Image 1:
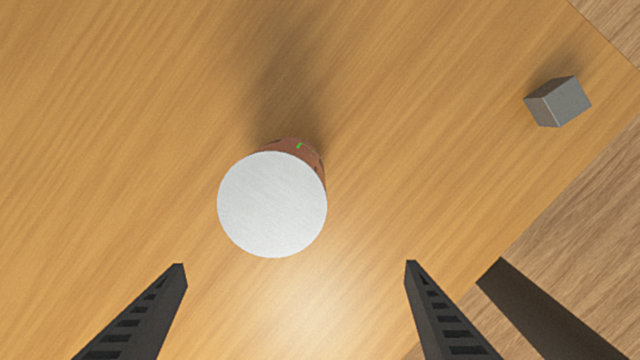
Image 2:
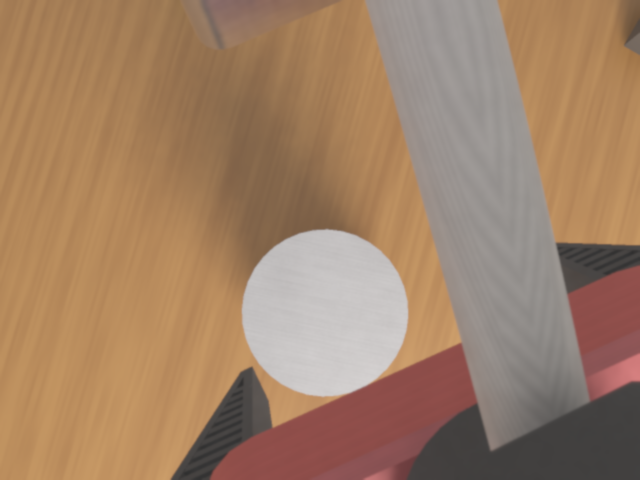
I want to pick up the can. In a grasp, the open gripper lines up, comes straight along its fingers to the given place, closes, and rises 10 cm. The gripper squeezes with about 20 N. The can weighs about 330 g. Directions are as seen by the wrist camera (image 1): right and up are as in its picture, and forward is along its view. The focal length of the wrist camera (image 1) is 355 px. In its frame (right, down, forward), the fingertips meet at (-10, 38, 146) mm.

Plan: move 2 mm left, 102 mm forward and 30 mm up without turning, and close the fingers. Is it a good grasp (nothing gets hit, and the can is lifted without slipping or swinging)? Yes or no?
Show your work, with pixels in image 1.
Open fingertips: (238, 193) and (366, 191)
Their height above the table: 86 mm
Way in: a finger hits the can at (225, 231).
Answer: No

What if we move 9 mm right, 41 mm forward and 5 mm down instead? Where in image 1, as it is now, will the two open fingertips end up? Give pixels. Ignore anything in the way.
(231, 263) and (402, 260)

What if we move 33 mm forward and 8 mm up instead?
(210, 242) and (388, 239)

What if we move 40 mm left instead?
(88, 274) and (307, 271)

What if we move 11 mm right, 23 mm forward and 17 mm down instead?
(227, 298) and (416, 296)

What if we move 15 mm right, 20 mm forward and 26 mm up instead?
(234, 206) and (427, 204)

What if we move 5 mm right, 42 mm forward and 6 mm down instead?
(225, 264) and (396, 262)
